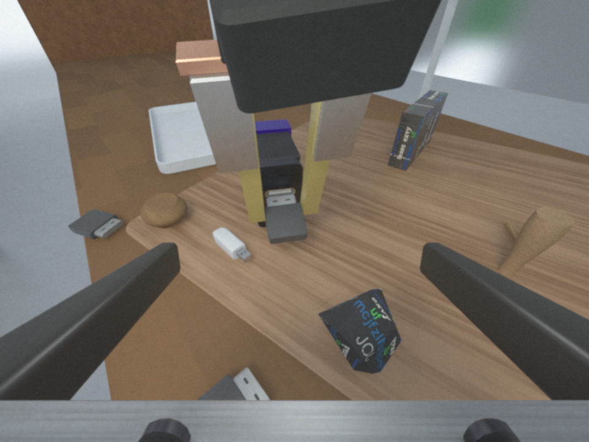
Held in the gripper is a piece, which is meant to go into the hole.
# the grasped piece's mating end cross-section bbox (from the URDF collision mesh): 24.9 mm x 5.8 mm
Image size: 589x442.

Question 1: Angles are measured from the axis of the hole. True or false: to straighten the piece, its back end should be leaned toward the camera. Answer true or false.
true
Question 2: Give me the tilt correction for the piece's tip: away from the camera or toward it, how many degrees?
Away from the camera, 15.5°
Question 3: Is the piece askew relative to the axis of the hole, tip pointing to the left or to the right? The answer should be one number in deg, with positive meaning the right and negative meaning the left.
3.6
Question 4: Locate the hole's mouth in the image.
[280, 192]
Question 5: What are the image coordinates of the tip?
[280, 197]
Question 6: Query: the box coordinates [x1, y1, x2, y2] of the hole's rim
[265, 188, 294, 197]
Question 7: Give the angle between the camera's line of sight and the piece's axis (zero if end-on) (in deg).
52.1
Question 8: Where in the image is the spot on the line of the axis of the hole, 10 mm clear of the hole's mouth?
[282, 199]
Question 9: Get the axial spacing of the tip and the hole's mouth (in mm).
7.5
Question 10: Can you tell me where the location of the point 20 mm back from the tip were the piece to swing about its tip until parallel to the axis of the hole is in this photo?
[284, 212]
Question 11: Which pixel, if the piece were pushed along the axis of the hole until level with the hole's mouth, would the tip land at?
[279, 193]
